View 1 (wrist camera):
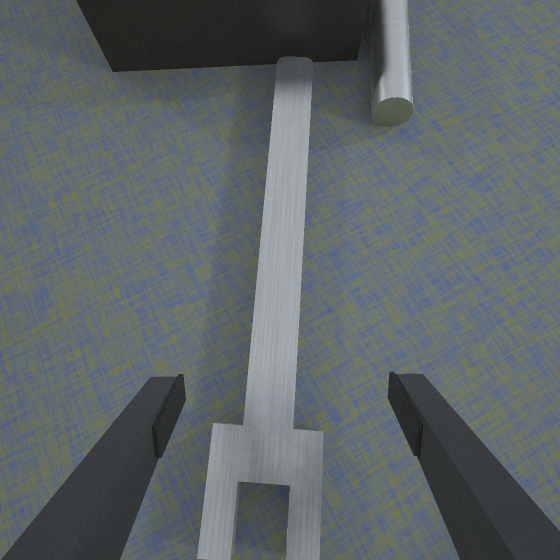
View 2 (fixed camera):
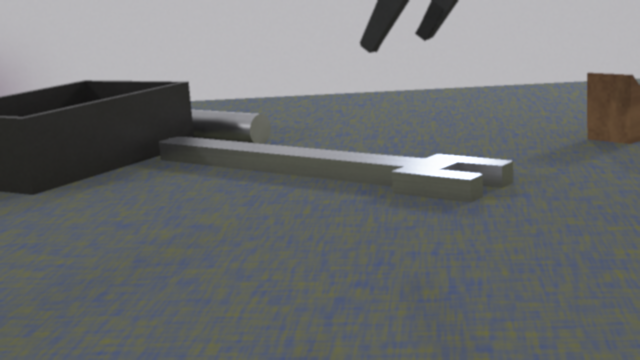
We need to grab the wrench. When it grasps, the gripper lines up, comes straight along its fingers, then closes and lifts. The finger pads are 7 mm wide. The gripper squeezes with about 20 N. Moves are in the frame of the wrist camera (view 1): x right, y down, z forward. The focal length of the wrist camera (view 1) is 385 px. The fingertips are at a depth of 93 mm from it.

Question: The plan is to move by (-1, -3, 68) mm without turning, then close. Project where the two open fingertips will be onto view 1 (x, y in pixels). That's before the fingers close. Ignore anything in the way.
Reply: (222, 335) and (339, 333)

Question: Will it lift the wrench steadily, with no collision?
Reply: Yes.

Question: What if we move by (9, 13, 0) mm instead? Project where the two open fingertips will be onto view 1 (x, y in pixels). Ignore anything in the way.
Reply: (221, 441) and (424, 439)

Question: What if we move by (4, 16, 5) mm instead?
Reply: (204, 446) and (397, 444)

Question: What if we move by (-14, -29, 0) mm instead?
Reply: (126, 266) and (329, 263)

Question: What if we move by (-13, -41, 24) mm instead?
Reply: (162, 231) and (323, 228)
